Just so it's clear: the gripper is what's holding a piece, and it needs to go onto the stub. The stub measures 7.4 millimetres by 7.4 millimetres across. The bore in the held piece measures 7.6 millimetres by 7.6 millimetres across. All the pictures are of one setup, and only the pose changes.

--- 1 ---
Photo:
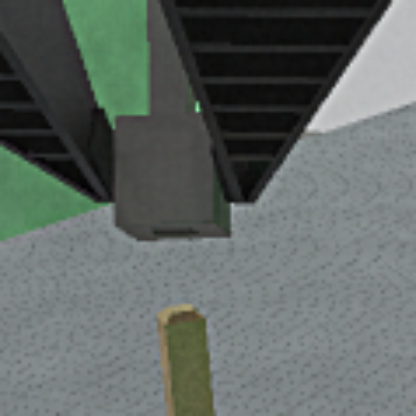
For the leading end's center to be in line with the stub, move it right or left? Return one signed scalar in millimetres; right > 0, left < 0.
-0.4
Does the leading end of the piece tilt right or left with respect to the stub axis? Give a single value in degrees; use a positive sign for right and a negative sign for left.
-5
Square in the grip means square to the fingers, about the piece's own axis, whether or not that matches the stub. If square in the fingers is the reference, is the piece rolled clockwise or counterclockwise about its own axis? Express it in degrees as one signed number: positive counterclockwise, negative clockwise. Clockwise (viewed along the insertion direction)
-2
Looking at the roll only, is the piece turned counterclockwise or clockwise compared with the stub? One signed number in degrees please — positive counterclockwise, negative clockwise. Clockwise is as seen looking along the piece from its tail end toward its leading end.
-23
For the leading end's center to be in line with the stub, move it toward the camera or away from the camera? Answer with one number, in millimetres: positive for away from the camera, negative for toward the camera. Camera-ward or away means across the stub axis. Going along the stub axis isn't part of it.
2.0
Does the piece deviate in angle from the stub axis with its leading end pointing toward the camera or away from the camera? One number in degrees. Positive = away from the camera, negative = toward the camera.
-22
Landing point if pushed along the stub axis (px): (182, 311)
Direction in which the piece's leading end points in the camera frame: [0.03, 0.99, -0.12]

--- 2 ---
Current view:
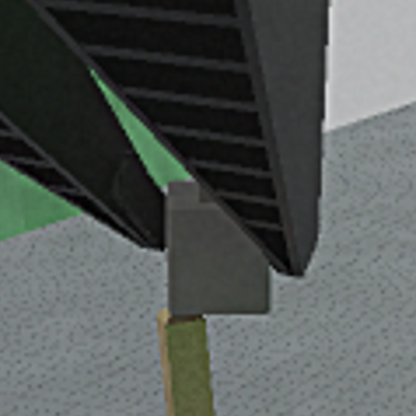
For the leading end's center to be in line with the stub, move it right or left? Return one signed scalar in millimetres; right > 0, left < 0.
-7.1
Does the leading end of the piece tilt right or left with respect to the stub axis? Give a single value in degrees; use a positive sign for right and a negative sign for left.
-4
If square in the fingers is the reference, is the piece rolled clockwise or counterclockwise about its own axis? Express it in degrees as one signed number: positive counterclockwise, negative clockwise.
32
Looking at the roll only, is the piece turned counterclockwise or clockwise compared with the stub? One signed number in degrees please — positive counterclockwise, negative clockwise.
-14
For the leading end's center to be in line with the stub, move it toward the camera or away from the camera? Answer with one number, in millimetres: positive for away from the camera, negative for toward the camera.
3.1
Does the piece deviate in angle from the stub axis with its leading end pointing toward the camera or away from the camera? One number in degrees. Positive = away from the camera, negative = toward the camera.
5
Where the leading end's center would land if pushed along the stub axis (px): (220, 309)
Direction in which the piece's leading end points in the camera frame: [-0.03, 0.94, 0.33]

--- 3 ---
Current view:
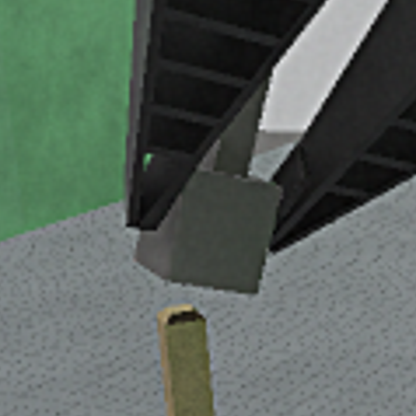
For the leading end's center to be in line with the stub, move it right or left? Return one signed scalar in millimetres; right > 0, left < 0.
-3.0
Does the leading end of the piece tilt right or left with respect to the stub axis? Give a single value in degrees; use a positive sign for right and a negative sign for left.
-18
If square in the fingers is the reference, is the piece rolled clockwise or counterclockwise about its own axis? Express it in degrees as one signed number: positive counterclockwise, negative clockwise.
0
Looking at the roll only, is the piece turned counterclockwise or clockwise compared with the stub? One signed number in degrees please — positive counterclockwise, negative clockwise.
7
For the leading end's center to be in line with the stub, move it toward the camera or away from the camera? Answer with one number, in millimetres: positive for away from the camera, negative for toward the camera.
7.5
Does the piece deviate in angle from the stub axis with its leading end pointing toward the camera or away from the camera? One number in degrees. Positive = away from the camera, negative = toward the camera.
-6
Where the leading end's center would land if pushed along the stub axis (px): (198, 319)
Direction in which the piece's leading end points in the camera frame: [-0.24, 0.96, 0.12]

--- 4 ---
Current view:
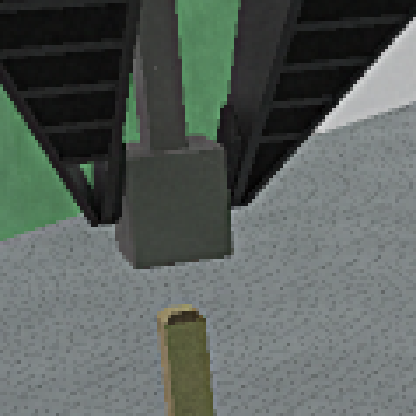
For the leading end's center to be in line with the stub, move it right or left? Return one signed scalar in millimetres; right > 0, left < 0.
0.0
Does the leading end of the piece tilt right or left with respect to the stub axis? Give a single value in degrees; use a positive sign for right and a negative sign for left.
0
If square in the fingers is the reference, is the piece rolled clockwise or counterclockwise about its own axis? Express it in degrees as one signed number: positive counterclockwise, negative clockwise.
0
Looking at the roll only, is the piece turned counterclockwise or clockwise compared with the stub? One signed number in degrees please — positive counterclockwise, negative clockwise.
0
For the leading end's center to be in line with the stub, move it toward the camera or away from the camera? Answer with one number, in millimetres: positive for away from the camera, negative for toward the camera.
0.0
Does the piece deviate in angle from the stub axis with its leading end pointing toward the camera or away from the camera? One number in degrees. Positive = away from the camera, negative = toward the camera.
0
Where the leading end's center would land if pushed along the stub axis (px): (179, 308)
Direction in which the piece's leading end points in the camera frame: [0.06, 0.96, 0.27]

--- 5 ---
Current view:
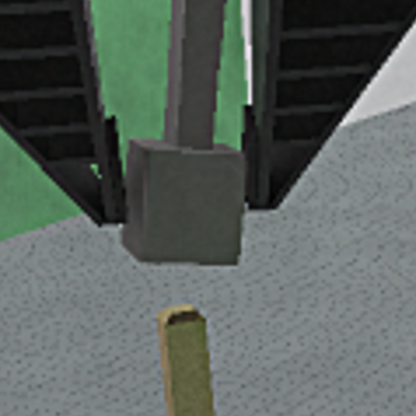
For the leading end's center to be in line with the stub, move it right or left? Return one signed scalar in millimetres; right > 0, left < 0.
-0.7
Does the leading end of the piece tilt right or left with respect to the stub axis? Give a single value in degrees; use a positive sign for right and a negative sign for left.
-10
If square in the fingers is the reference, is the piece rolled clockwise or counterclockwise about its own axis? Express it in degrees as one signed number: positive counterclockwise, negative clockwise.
11
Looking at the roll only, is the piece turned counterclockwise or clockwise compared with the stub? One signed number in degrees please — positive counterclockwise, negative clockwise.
0
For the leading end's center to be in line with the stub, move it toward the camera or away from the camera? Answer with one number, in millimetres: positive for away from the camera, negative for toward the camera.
3.8
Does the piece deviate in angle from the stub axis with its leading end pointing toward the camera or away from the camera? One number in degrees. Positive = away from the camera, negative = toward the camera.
-3
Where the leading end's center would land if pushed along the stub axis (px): (184, 314)
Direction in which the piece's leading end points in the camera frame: [-0.10, 0.98, 0.18]

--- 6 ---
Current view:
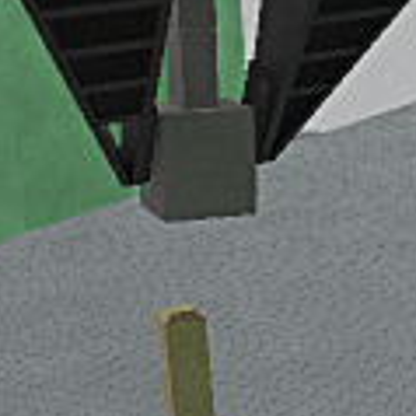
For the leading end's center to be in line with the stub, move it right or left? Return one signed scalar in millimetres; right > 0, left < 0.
-4.9
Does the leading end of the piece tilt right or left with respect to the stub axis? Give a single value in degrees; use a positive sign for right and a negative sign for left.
-3
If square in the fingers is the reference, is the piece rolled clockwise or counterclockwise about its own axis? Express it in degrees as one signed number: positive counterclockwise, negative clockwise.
0
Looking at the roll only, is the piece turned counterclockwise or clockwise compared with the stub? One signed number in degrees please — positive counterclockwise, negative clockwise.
3
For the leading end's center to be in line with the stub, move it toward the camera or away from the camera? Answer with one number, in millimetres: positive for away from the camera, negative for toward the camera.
-8.1
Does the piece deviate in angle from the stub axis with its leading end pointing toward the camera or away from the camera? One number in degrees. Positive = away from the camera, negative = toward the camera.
-1
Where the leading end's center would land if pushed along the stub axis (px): (206, 293)
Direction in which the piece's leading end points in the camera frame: [0.01, 0.97, 0.25]

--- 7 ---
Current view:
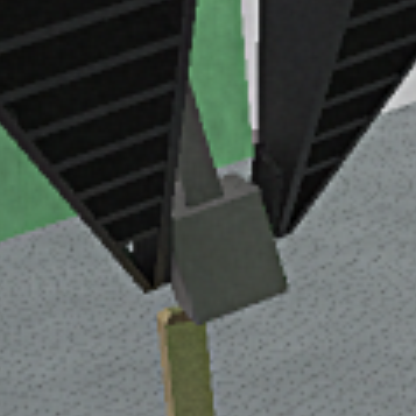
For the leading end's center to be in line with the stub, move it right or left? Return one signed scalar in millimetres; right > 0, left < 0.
-9.3
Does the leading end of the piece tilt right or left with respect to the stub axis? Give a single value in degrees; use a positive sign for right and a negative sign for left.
12
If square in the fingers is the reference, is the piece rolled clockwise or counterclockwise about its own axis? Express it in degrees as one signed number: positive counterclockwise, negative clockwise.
-7
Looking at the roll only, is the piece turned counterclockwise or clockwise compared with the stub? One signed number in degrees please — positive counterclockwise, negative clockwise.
0
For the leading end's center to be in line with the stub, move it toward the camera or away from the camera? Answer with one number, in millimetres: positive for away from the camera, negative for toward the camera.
2.0
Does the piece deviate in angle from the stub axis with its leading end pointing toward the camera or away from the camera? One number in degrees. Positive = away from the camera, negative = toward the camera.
3
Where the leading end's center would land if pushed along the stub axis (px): (232, 306)
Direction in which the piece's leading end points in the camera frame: [0.25, 0.91, 0.33]

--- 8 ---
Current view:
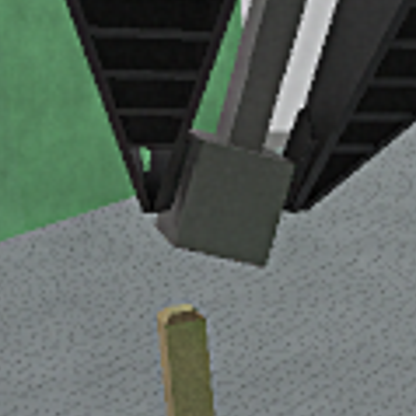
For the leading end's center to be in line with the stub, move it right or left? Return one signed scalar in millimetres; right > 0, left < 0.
-6.1
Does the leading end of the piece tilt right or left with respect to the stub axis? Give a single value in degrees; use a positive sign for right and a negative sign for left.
-21
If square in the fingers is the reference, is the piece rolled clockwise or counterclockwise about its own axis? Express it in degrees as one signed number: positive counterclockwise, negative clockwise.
0
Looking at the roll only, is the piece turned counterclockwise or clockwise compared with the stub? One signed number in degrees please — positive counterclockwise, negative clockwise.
-1
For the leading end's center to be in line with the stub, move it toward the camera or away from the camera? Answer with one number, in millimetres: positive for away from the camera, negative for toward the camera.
-1.2
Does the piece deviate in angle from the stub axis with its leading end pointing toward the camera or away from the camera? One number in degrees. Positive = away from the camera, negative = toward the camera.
-3
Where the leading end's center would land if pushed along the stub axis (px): (214, 303)
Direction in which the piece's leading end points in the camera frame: [-0.29, 0.95, 0.15]
